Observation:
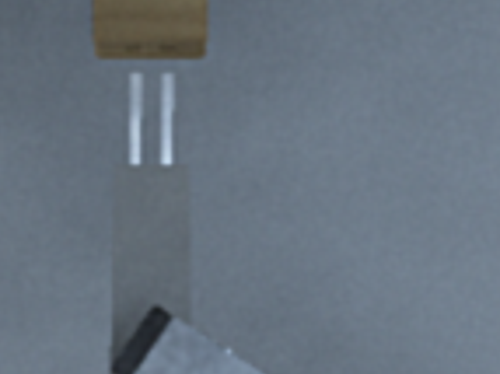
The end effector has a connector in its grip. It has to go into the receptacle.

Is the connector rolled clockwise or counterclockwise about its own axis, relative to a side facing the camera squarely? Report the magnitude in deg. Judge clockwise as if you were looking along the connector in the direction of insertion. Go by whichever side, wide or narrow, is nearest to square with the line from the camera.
Hard to tell from this view: probably between 7° clockwise and 34° counterclockwise. I'd look again from closer, or from another side.
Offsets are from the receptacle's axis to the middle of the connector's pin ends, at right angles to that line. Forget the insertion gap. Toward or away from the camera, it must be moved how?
Toward the camera
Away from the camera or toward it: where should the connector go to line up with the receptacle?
Toward it
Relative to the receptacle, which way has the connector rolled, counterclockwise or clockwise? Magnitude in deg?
Hard to tell from this view: probably between 35° clockwise and 6° counterclockwise. I'd look again from closer, or from another side.
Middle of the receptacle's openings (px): (150, 50)
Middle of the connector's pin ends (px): (151, 74)
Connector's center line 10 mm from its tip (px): (151, 198)
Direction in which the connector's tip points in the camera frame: [0.01, -0.98, 0.22]
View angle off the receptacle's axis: 74°
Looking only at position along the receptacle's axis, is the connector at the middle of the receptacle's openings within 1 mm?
Yes
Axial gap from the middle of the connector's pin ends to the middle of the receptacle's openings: 0.2 mm
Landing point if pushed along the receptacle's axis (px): (151, 72)
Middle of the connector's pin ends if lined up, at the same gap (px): (150, 53)
